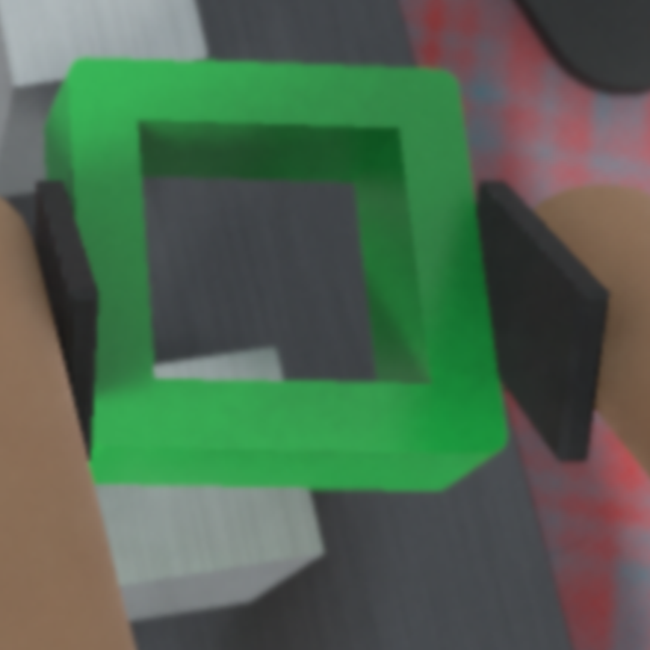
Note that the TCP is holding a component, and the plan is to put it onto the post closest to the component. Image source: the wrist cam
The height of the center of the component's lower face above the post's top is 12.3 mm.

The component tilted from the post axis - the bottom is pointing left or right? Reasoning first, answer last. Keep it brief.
Bottom at (241, 298)
10 mm back along its center line: (277, 253)
If it were straight, that would be at (266, 262)
The difference has a component of 11.1 px right
At about 13.24 px/mm, that's 11.1 / 13.24 = 0.8 mm
Its top leans asin(0.8 / 10) = 5° that way, so its bottom points left
So: left

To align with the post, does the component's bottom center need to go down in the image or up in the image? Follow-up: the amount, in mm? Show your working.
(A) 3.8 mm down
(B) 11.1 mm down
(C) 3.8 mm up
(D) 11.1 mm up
Bottom at (241, 298), post at (196, 464)
Gap along the axis ≈ 12.3 mm
Pushed straight on, it lands at (215, 335)
Its miss has a component of 128.7 px up in the image
Scale that way ≈ 11.6 px/mm
Offset = 128.7 / 11.6 = 11.1 mm
So: B

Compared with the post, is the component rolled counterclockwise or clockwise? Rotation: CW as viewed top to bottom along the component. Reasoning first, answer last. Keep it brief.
Across its bottom, its midline runs from (50, 293) to (430, 302)
Matched to the post, that would run from (54, 321) to (424, 274)
So it's rolled about 9° clockwise
So: clockwise

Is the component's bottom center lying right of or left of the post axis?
right

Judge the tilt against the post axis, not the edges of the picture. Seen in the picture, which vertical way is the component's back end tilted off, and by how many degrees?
Up, 4°

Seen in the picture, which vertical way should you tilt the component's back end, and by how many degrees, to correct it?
Down, 4°
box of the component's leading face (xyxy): [42, 115, 454, 491]
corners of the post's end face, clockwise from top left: (72, 378), (275, 347), (323, 552), (113, 586)
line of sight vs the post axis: 15 degrees
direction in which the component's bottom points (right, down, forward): [-0.08, 0.40, 0.91]
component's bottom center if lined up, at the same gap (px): (222, 434)
